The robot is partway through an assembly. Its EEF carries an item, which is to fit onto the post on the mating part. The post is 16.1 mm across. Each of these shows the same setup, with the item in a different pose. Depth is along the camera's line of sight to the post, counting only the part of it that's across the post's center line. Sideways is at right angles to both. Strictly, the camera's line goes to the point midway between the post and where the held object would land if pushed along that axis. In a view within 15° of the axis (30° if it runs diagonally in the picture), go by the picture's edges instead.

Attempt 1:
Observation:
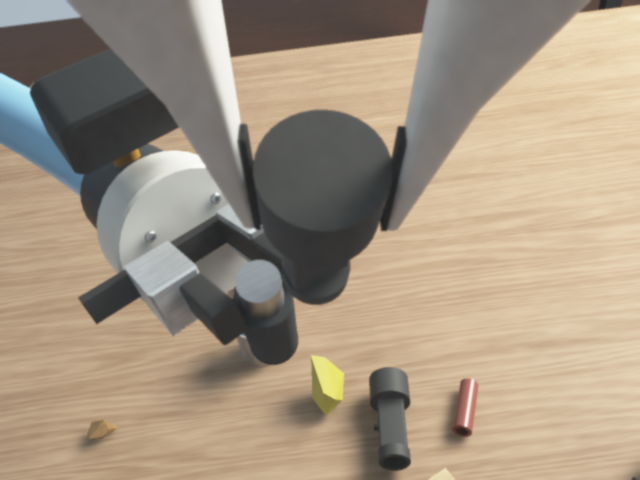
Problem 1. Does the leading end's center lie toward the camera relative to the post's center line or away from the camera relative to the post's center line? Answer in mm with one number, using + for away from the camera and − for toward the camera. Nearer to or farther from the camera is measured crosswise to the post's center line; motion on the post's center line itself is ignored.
-3.1

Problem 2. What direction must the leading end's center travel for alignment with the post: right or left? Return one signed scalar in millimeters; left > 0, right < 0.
19.9

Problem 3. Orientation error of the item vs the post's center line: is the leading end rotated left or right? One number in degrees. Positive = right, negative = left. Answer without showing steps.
-1

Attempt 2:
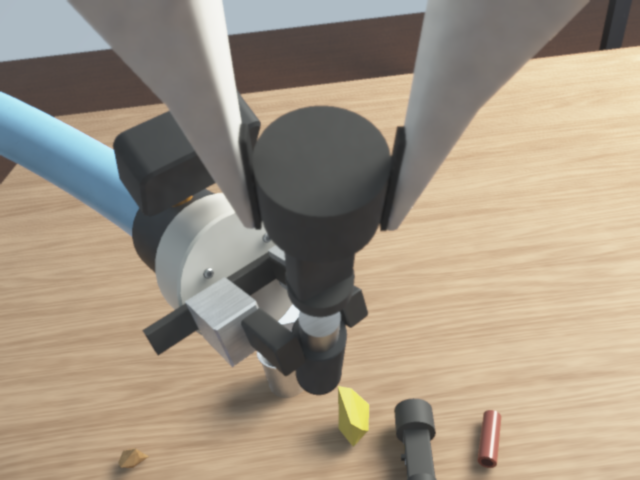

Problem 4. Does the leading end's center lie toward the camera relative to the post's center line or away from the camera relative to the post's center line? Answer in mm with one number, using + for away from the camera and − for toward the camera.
0.0

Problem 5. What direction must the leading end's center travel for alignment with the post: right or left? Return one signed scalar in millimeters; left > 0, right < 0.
0.0

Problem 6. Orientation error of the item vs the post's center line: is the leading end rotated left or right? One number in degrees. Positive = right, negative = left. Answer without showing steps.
0

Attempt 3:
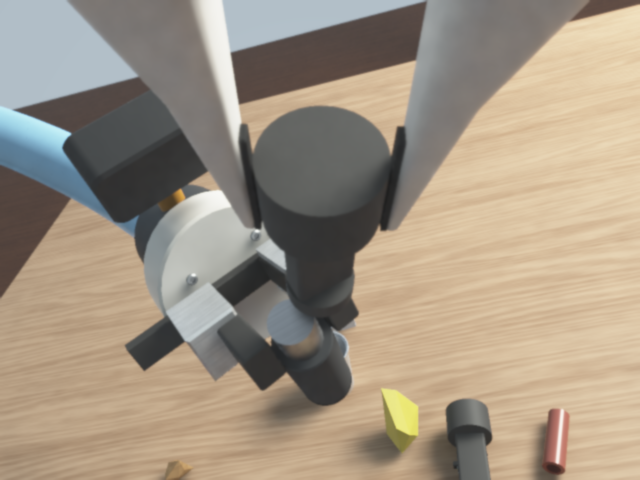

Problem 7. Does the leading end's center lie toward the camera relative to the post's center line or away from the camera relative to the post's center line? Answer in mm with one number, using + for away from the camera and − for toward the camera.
5.5

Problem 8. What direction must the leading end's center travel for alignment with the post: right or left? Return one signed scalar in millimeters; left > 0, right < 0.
14.1

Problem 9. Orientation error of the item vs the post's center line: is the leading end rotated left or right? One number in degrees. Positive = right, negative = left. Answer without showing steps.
-9

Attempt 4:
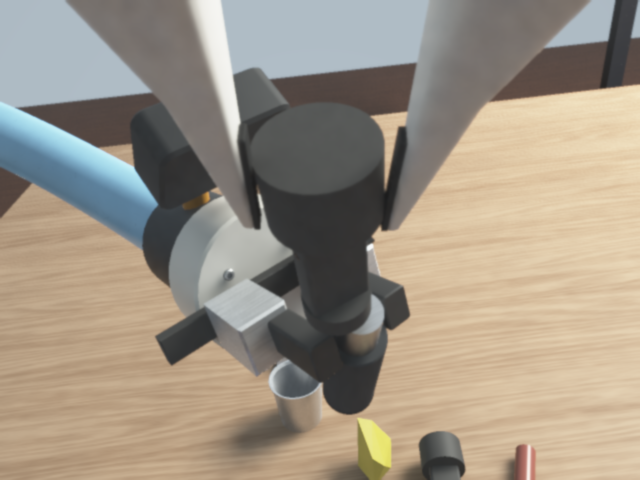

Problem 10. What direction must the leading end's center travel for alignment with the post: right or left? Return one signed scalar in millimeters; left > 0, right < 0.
-7.7

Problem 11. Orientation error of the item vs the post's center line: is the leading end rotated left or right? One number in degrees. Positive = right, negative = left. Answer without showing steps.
6

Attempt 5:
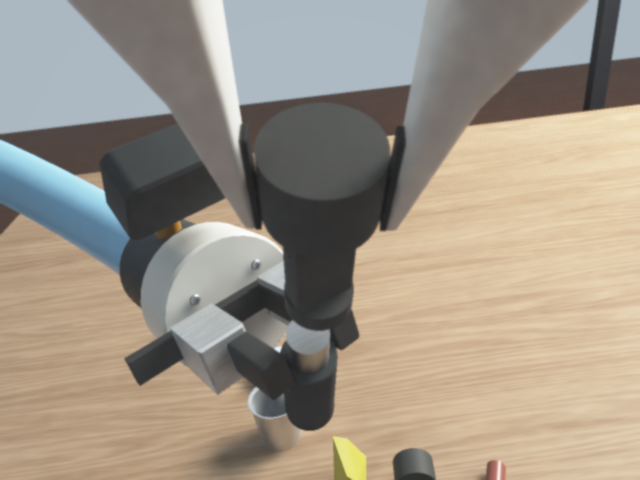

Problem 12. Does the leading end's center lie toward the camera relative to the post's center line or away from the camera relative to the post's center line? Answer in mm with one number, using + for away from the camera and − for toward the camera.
0.2

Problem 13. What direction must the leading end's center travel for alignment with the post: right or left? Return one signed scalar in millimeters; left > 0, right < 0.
3.8

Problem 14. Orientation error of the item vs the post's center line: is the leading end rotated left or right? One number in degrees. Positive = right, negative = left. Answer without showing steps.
0

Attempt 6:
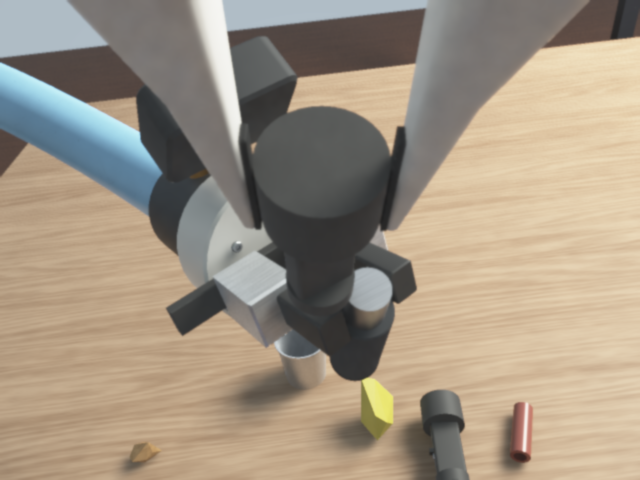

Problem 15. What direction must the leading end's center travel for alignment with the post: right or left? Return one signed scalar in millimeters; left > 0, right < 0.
-16.4

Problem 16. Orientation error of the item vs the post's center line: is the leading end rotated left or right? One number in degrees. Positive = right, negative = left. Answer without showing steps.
0
